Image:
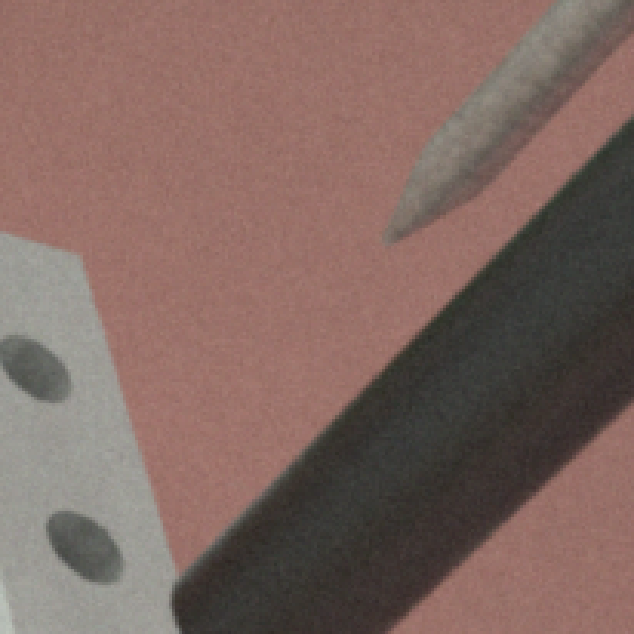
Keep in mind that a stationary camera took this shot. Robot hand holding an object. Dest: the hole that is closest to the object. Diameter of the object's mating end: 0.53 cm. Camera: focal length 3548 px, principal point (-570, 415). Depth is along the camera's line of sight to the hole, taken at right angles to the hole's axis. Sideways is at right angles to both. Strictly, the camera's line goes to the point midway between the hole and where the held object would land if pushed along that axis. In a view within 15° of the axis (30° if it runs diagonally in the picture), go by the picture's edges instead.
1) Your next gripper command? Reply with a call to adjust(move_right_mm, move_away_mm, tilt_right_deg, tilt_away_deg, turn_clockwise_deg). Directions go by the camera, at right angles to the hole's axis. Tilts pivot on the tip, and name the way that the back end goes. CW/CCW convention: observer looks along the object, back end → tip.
adjust(-0.6, -0.5, 1, -1, 0)
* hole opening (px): (85, 547)
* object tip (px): (384, 243)
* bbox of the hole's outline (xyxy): [46, 510, 124, 584]
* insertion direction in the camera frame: [-0.45, 0.62, 0.64]
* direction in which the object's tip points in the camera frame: [-0.45, 0.64, 0.62]
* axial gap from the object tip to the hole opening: 37 mm
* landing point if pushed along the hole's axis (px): (94, 550)
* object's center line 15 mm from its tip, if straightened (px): (518, 102)
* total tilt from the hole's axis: 1°
